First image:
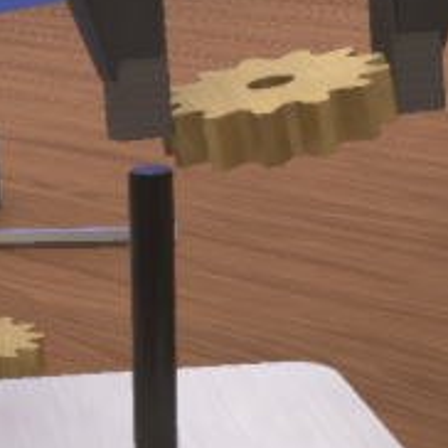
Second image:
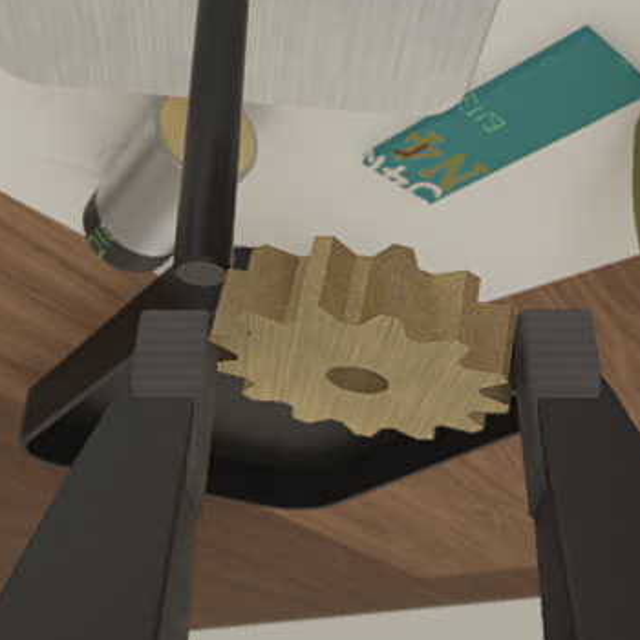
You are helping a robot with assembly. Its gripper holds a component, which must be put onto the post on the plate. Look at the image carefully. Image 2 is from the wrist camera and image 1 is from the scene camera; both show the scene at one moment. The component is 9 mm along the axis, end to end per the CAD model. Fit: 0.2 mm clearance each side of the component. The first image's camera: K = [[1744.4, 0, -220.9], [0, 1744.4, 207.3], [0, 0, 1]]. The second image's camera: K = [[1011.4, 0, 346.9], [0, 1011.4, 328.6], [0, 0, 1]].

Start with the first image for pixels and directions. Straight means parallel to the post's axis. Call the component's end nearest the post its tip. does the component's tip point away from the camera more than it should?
yes

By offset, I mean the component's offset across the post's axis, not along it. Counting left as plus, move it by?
21.7 mm

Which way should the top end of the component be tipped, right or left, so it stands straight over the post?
It should be tipped right.

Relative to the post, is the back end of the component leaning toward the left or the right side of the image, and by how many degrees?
Toward the left side, 9 degrees

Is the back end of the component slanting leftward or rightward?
It slants leftward.
